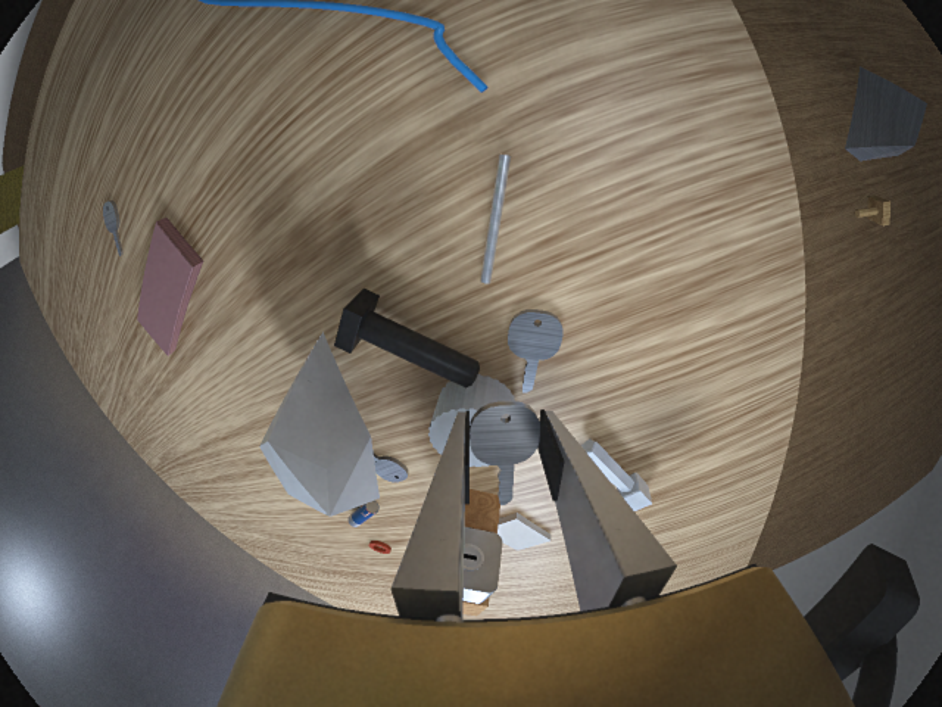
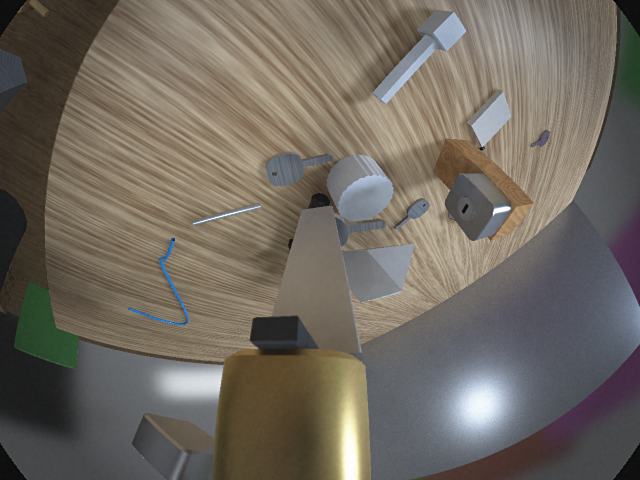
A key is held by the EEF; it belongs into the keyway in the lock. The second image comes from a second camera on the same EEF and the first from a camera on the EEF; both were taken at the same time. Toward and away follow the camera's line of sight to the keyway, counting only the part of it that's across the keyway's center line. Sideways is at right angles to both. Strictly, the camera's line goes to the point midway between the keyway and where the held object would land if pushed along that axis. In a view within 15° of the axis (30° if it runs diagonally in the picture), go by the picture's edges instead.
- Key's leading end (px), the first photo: [502, 503]
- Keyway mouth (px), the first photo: [470, 557]
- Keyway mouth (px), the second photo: [465, 208]
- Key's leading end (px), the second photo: [385, 224]
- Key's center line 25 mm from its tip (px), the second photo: [344, 230]
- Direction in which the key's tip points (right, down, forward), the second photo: [0.98, -0.13, -0.16]
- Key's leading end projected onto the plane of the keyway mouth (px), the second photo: [466, 209]
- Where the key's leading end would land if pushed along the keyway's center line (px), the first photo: [469, 558]
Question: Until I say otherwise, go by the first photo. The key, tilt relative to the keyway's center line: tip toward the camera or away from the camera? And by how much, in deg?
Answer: Toward, 10 degrees
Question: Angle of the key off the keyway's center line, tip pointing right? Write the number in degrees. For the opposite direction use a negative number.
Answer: +19
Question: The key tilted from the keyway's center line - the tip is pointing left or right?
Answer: Right
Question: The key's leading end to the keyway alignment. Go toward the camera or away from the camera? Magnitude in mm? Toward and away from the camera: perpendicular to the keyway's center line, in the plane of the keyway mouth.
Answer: Away, 1 mm
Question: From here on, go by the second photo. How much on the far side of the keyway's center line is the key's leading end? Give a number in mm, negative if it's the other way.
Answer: -1
